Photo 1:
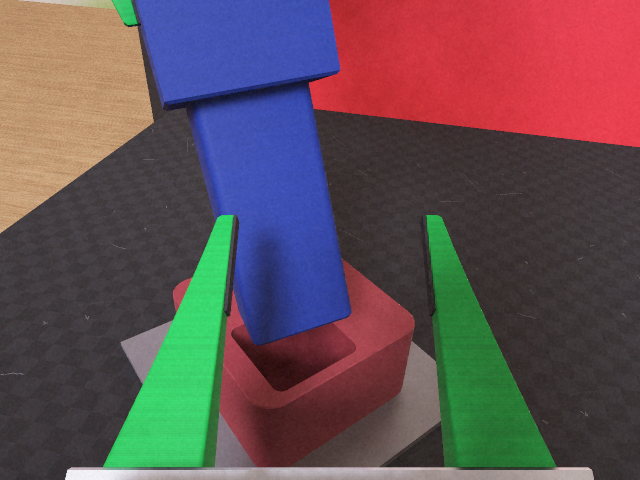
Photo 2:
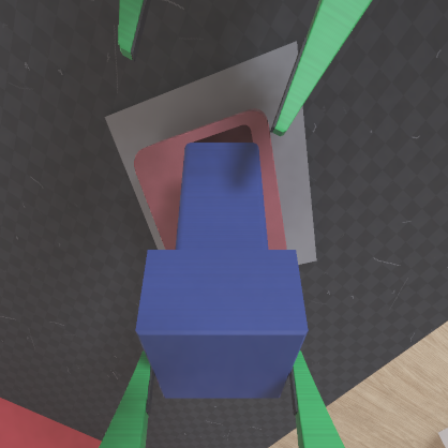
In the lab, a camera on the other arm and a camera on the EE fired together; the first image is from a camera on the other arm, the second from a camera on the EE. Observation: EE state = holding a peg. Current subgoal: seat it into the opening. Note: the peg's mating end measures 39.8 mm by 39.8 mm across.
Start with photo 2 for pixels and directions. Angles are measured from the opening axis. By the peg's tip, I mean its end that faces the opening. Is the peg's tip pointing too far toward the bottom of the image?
No
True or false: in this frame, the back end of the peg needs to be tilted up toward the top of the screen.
True
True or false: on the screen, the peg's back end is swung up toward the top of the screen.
False
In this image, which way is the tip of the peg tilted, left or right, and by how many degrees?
Left, 5 degrees
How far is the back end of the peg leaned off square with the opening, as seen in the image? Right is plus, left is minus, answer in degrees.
5°
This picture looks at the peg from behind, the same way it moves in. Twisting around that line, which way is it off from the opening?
Clockwise.
